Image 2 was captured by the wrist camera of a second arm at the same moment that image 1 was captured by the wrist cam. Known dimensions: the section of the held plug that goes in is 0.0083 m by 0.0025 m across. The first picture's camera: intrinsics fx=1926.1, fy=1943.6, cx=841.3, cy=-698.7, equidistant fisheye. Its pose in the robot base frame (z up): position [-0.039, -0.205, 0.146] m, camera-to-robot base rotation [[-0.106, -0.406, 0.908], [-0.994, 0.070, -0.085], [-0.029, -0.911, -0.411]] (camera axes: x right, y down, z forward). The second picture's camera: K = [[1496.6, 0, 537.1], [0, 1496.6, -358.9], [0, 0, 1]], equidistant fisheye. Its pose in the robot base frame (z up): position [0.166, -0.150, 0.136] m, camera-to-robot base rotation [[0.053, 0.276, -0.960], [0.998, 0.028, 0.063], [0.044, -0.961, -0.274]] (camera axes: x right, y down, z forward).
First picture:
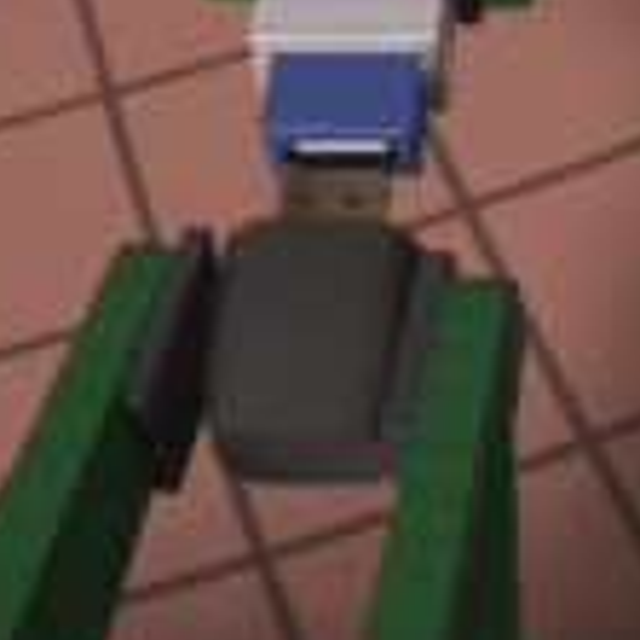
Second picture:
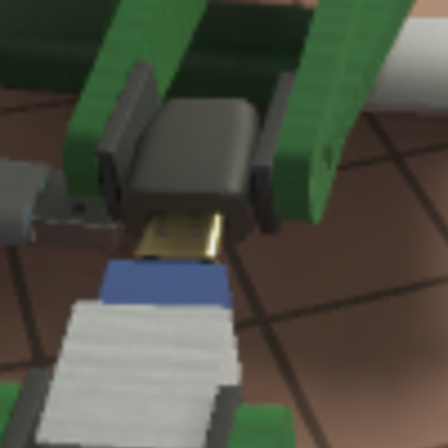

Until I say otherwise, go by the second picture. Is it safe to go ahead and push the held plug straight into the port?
Yes. It's lined up and straight, so slide it straight in.
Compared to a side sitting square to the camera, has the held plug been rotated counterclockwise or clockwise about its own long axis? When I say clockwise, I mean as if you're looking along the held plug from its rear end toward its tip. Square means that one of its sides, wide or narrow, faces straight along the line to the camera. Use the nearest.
Clockwise
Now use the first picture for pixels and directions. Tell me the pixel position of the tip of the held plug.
(335, 178)
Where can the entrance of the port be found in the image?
(340, 156)
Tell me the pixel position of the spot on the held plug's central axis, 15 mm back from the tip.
(316, 343)
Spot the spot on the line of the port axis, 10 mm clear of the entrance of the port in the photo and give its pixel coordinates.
(327, 260)
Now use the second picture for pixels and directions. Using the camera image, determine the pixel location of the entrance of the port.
(171, 280)
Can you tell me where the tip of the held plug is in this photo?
(175, 264)
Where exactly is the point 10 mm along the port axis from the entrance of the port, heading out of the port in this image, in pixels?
(186, 216)
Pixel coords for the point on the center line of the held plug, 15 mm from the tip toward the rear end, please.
(196, 172)
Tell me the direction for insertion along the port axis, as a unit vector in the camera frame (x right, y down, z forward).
[0.05, 0.30, -0.95]
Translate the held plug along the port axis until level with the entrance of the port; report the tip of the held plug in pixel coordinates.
(172, 279)
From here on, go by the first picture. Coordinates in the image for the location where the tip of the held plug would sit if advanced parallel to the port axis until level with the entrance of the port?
(338, 155)
